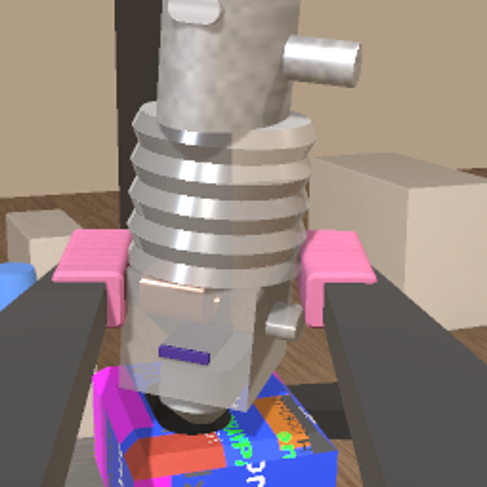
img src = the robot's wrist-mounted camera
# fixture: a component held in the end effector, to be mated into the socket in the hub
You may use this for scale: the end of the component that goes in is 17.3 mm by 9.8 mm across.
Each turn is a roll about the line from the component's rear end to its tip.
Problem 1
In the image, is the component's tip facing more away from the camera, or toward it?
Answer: away
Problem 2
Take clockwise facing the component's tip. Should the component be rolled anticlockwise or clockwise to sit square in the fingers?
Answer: clockwise
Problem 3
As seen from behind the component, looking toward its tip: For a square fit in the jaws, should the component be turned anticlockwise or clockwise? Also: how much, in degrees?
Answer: anticlockwise, 17°
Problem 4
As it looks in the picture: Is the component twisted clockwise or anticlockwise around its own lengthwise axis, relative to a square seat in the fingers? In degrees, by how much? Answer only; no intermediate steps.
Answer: clockwise, 17°
